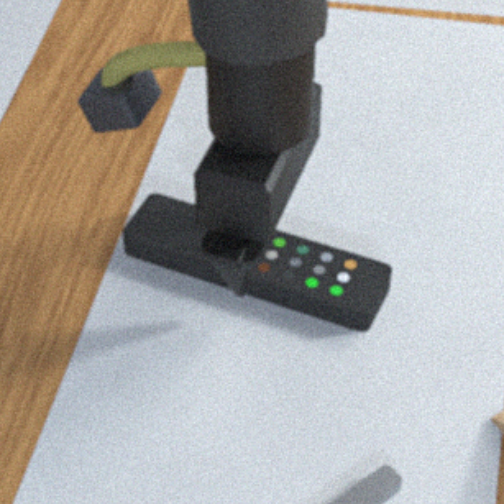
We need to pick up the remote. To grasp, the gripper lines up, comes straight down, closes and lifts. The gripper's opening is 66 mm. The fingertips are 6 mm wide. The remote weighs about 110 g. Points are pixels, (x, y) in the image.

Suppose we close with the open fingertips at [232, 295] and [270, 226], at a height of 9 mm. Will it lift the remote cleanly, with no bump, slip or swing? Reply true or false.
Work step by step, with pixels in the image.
Way in: clear.
The fingers overlap it by 9 mm from their tips.
Width at the pads: 44 mm
Once gripped, the pads press on it head-on.
Weight: about 110 g
Center of mass: [254, 259], 2 mm horizontally from the middle of where it's gripped
The pads can hold that.
Answer: true
